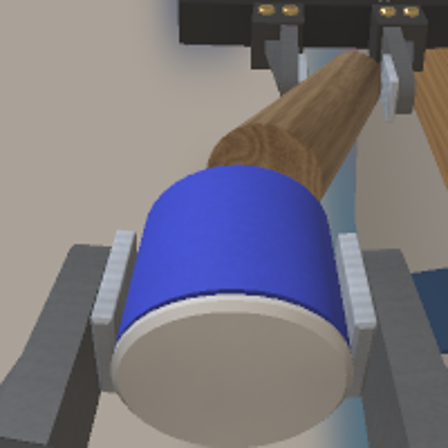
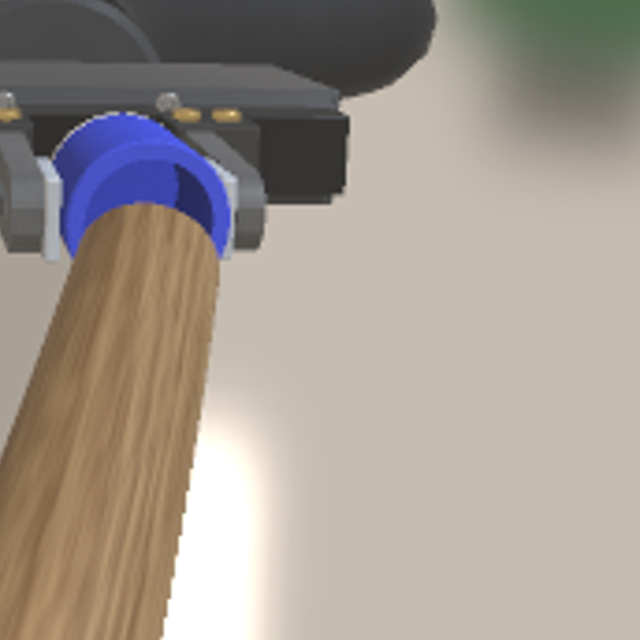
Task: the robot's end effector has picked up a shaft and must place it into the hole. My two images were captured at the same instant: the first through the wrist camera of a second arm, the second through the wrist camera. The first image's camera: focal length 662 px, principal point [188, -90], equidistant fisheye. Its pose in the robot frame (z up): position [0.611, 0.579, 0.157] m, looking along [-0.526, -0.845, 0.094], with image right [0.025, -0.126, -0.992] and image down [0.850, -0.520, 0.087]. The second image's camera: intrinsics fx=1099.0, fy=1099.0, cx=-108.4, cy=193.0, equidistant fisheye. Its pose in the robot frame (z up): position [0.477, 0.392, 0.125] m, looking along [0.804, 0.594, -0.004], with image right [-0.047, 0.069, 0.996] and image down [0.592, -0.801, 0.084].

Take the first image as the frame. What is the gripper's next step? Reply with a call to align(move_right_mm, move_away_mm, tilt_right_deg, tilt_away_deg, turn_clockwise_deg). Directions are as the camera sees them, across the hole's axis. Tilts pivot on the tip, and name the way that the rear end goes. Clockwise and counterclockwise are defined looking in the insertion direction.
align(-3.9, -1.5, -17, -15, 0)
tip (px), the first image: [262, 181]
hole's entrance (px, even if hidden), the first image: [236, 240]
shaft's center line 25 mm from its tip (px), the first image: [297, 144]
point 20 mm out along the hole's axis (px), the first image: [238, 167]
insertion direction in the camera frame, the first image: [-0.08, 0.16, -0.98]
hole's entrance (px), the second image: [149, 224]
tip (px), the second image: [147, 268]
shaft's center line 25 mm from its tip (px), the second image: [120, 378]
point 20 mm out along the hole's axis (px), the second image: [180, 262]
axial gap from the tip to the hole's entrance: 17.8 mm
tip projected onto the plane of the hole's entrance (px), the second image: [123, 233]
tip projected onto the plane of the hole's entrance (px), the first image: [265, 248]
